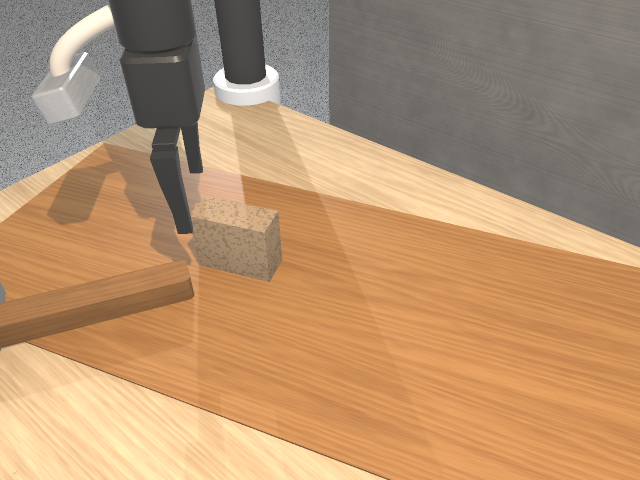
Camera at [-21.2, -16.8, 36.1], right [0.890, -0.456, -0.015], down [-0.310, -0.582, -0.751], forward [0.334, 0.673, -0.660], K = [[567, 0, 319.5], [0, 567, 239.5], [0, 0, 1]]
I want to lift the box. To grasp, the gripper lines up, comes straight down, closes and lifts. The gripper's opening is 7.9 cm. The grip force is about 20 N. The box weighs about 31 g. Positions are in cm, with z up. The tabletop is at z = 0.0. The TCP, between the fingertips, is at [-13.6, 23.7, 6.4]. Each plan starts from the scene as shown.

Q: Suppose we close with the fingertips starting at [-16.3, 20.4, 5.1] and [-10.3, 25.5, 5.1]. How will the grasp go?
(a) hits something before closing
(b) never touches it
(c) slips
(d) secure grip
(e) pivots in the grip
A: d

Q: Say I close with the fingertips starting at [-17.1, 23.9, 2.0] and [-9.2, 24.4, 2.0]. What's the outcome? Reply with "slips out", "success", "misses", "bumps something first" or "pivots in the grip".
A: slips out

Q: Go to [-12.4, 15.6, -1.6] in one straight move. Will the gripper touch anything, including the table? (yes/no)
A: yes

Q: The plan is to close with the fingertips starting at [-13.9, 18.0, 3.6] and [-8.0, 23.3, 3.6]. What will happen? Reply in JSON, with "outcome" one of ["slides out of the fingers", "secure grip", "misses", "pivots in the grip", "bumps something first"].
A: {"outcome": "secure grip"}

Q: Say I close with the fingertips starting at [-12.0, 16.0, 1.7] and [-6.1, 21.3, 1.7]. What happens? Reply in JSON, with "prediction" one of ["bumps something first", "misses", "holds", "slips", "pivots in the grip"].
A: {"prediction": "holds"}

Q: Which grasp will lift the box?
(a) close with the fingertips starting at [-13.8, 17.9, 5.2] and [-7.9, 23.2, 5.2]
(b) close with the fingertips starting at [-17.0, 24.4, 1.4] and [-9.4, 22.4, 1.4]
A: (a)

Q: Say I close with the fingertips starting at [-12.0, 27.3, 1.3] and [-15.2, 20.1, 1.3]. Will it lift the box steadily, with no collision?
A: No

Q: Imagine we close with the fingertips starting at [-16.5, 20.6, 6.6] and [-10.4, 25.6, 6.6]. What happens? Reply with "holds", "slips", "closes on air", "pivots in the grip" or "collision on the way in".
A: closes on air

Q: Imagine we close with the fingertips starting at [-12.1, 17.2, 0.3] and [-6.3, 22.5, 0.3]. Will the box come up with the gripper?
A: Yes
